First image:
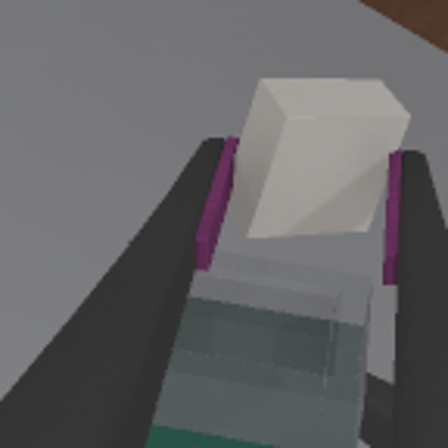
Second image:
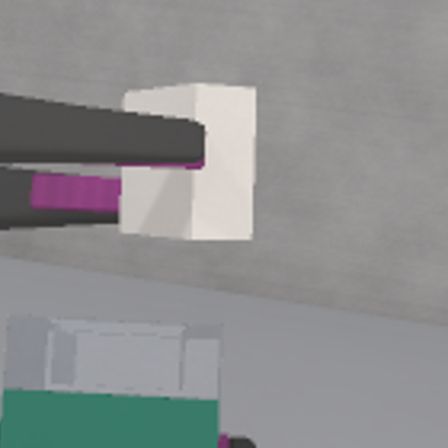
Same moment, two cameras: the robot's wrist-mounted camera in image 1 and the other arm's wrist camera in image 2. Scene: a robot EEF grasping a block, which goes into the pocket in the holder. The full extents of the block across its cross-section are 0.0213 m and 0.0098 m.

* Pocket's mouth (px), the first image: (237, 313)
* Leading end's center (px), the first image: (295, 213)
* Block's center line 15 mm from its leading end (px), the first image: (323, 132)
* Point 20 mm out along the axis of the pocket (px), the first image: (251, 200)
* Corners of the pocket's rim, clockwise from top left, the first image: (156, 262), (336, 292), (327, 370), (130, 335)
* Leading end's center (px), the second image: (182, 236)
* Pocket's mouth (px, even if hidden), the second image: (125, 328)
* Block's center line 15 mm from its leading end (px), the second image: (186, 133)
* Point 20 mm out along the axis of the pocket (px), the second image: (132, 197)
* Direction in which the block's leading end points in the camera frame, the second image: [-0.03, 1.00, 0.00]
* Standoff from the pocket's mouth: 13.4 mm
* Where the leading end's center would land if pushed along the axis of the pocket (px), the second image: (178, 329)
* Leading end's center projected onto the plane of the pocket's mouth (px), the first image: (285, 286)

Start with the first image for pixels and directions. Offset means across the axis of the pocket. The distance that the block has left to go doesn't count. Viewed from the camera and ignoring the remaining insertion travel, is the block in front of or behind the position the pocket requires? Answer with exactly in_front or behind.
behind

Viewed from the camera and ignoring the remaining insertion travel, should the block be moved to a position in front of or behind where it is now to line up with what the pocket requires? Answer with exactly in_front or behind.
in_front

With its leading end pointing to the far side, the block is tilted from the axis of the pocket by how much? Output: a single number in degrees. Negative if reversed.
1

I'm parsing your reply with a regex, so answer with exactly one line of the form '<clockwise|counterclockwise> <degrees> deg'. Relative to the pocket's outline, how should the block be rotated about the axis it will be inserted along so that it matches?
clockwise 32 deg

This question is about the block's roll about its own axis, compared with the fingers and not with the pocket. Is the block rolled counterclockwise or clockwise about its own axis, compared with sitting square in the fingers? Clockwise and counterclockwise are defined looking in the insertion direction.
Counterclockwise

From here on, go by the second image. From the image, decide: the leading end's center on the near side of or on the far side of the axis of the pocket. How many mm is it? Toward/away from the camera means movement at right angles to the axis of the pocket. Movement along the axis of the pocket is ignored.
6.8 mm to the near side

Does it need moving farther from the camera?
Yes.
